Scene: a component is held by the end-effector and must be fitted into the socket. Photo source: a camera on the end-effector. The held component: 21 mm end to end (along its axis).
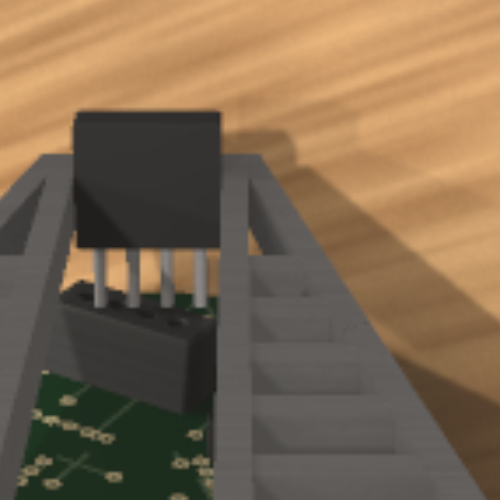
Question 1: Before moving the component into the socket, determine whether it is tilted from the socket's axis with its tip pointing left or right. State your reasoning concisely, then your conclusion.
Tip at [150, 304]
20 mm back along its center line: [147, 125]
If it were straight, that would be at [162, 125]
The difference has a component of 14.9 px left
At about 9.84 px/mm, that's 14.9 / 9.84 = 1.5 mm
Its tail end leans asin(1.5 / 20) = 4° that way, so its tip points right
Final answer: right

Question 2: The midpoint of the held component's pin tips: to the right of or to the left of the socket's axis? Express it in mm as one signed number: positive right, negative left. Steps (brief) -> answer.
Tip at [150, 304], socket at [132, 308]
Gap along the axis ≈ 0.6 mm
Pushed straight in, it lands at [150, 309]
Its miss has a component of 18.0 px right
Scale that way ≈ 9.5 px/mm
Offset = 18.0 / 9.5 = 1.9 mm
Final answer: 1.9

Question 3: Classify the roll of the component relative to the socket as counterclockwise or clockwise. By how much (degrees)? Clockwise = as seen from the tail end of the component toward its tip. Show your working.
Across its tip, its midline runs from [95, 304] to [206, 304]
Matched to the socket, that would run from [103, 293] to [200, 315]
So it's rolled about 27° counterclockwise
Final answer: 27° counterclockwise
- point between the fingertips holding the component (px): [151, 177]
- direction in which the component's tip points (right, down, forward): [0.00, 0.95, 0.30]
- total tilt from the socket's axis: 4°
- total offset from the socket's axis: 1.9 mm
